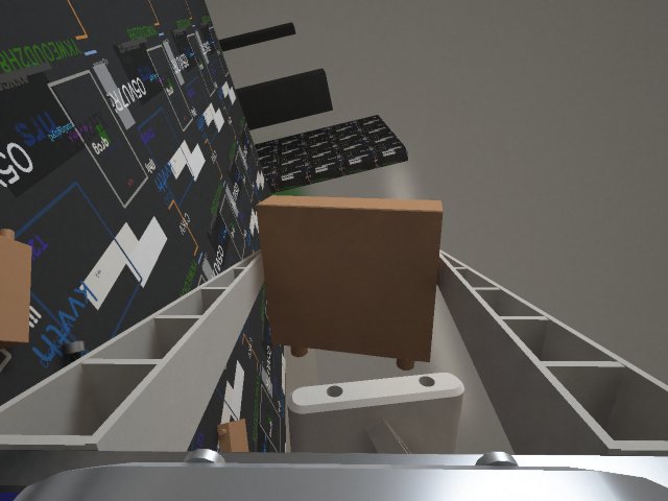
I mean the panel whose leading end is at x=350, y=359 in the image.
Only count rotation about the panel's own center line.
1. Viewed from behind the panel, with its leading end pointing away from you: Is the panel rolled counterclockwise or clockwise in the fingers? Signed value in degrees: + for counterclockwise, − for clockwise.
-11
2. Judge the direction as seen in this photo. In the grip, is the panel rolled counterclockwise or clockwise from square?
Clockwise
